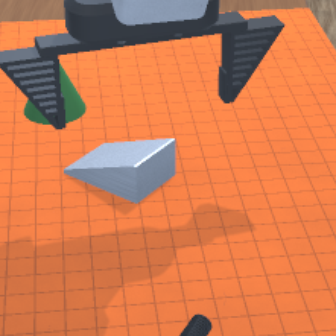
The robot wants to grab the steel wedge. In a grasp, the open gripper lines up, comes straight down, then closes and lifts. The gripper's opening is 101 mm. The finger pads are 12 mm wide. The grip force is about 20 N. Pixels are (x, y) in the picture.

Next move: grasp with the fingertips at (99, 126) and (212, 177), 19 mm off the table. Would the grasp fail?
Yes.
